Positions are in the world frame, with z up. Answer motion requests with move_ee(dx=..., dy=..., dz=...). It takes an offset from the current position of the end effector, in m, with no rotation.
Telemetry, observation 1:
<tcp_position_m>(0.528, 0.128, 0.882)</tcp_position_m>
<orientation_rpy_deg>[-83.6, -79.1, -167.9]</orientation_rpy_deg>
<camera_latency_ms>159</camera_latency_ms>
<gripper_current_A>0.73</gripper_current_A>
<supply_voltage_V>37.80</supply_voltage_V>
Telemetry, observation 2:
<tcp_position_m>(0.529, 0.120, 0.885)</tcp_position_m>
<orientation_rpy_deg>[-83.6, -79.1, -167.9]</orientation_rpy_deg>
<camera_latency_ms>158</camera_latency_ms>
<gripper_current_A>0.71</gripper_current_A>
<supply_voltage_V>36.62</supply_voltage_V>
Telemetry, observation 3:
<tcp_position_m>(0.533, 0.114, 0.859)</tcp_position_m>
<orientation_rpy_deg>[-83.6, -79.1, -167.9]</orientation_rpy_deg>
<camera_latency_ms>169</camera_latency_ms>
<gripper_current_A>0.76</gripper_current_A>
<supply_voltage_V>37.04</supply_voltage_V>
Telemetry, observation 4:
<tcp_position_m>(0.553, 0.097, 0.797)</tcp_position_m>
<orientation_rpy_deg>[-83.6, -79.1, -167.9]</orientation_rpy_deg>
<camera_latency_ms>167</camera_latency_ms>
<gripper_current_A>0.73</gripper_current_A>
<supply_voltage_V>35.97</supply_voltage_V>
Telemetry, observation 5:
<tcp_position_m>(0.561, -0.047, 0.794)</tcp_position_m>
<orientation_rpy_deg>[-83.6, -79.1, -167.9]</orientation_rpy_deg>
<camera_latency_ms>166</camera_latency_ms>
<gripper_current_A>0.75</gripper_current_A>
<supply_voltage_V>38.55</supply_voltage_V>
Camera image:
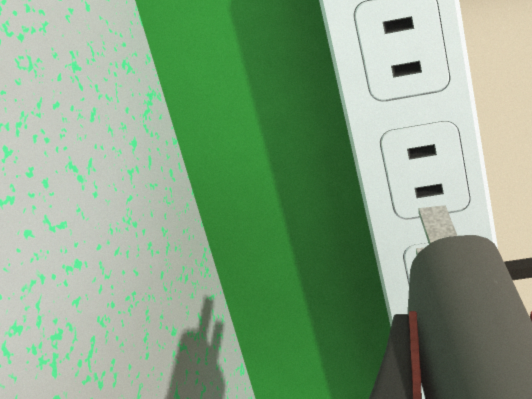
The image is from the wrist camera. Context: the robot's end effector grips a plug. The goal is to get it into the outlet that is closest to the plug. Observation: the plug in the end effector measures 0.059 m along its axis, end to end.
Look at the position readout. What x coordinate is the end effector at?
0.561
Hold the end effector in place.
move_ee(dx=0.000, dy=0.000, dz=0.000)
